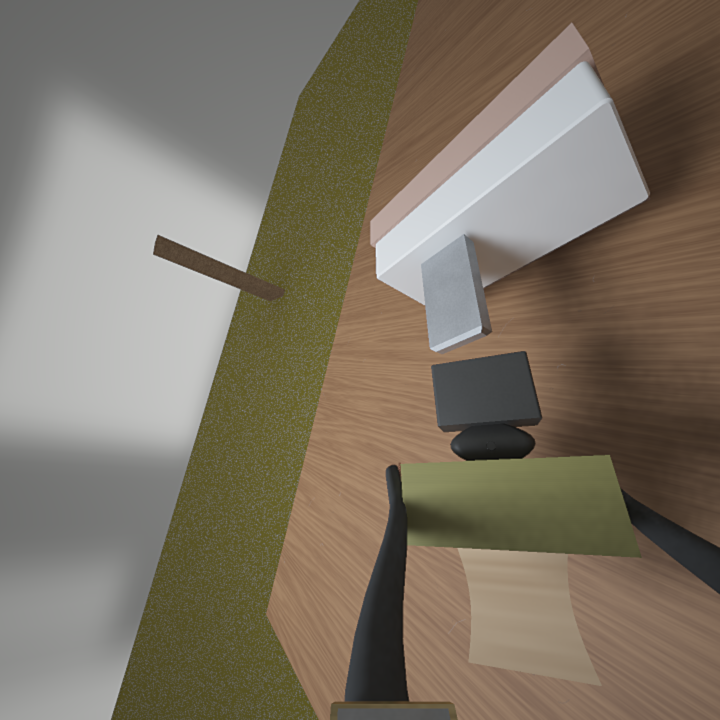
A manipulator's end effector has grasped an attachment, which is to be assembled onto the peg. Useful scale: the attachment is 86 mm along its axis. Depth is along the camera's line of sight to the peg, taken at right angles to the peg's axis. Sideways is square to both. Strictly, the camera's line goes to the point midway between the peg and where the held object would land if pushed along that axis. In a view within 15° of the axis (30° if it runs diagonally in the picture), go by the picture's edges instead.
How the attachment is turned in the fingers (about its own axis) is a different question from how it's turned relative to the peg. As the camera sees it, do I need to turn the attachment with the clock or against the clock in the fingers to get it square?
with
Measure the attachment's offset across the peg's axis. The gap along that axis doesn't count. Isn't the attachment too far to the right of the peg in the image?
Yes
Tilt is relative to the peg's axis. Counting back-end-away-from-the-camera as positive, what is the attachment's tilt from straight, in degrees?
3 degrees
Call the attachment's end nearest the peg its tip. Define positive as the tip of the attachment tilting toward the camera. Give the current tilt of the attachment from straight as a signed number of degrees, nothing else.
3
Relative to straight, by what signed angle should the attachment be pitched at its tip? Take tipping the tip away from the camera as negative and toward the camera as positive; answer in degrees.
-3°
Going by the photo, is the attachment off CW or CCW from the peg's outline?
It's off 28° CW.
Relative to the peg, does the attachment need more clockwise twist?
No.
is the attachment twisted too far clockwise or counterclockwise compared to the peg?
clockwise
